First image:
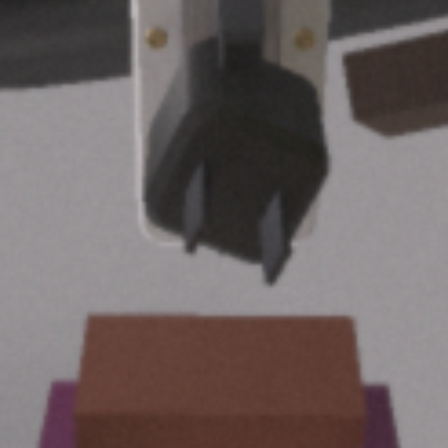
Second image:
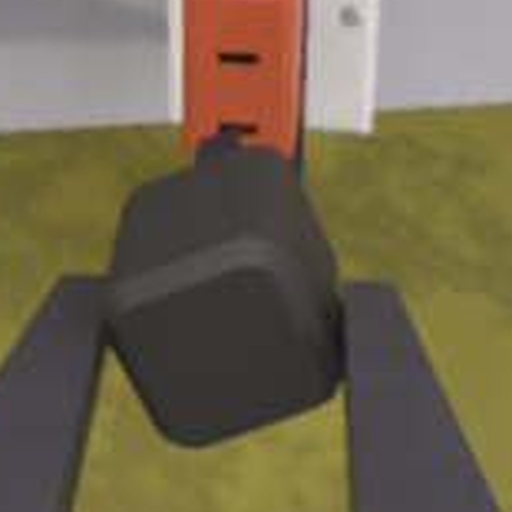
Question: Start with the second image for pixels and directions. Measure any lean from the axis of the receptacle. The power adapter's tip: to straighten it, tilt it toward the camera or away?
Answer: Toward, by 2°.
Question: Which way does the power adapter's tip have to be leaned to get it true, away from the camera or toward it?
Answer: Toward
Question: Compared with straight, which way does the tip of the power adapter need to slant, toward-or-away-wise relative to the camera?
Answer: Toward the camera
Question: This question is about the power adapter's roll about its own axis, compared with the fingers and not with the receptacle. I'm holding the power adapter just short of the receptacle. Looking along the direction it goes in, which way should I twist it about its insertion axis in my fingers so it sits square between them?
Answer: Clockwise
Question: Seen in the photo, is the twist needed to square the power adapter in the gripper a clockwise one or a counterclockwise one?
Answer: It's a clockwise twist.
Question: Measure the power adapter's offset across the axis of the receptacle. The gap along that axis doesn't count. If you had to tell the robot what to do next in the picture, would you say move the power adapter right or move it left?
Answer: I'd say move it left.
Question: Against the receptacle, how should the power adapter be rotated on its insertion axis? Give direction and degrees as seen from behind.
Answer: Clockwise 24°
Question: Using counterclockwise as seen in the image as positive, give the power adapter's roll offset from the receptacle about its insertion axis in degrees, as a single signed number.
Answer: 24
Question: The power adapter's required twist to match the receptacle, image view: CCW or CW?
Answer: CW
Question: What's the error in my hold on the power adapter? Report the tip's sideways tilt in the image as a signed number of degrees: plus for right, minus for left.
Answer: -3°
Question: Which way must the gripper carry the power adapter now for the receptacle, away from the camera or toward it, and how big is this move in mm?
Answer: Away from the camera, 1.1 mm.
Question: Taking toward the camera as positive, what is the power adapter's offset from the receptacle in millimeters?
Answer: 1.1 mm
